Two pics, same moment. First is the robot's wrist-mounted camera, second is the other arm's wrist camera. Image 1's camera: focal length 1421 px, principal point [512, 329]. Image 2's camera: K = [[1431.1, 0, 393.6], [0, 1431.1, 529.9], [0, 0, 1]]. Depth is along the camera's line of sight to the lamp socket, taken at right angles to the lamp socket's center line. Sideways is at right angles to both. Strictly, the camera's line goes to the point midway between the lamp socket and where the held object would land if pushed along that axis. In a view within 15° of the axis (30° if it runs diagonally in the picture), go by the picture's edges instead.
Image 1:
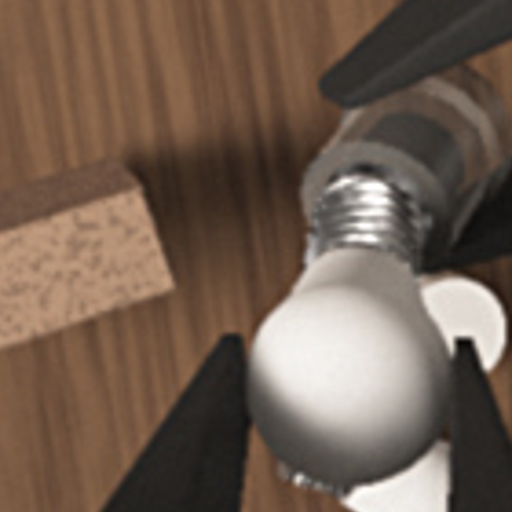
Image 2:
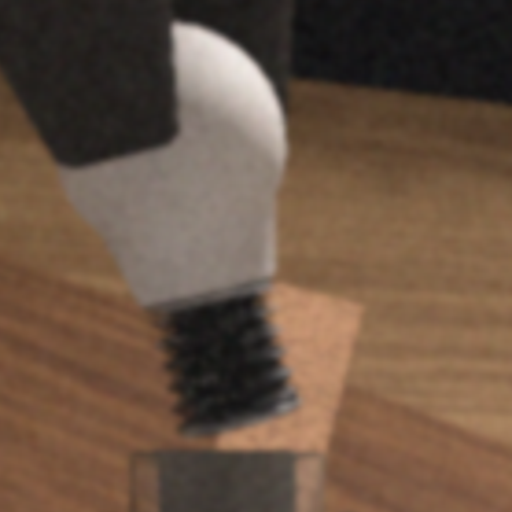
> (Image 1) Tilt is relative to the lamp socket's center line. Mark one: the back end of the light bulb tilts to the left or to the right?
right
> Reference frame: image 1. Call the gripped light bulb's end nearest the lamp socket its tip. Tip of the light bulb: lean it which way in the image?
Right
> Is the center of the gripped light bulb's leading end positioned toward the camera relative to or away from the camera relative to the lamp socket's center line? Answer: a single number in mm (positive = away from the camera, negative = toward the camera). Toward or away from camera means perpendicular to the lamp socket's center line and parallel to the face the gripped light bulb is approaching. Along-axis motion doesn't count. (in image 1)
-1.5
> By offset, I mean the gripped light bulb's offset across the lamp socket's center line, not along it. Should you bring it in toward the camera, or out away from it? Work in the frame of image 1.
Out away from it
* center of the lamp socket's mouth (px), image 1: [377, 213]
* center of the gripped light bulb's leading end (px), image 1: [368, 216]
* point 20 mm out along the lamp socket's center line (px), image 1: [316, 300]
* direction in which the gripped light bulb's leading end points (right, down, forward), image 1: [-0.01, -0.69, 0.72]
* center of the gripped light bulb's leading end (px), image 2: [240, 421]
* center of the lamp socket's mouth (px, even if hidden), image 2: [227, 454]
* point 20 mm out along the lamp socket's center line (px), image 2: [226, 265]
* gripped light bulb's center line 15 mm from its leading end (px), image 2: [204, 280]
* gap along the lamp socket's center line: 3.4 mm
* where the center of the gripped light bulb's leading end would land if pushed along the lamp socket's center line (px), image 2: [240, 454]
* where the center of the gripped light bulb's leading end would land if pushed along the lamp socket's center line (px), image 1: [377, 202]
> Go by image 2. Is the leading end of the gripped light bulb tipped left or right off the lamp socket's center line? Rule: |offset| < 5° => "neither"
right
